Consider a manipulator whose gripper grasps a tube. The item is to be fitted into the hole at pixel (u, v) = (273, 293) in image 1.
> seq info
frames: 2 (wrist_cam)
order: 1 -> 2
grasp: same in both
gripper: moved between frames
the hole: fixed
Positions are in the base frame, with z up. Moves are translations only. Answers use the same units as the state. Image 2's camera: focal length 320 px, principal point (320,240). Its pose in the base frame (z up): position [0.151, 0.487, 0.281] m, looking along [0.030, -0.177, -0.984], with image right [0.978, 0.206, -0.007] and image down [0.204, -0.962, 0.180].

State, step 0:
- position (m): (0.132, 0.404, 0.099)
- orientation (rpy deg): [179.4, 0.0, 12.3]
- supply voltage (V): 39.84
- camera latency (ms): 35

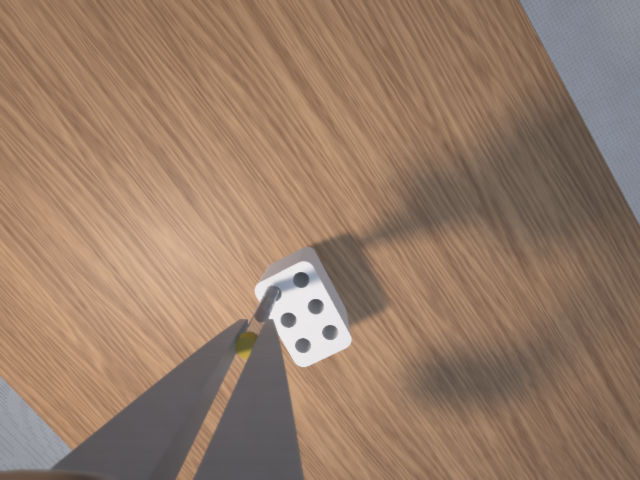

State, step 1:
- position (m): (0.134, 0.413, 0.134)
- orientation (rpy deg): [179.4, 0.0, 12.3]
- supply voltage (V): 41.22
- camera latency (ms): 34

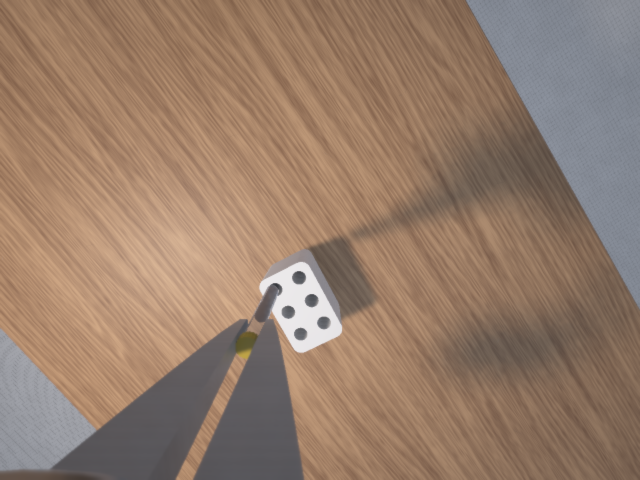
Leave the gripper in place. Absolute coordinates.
(0.134, 0.413, 0.134)
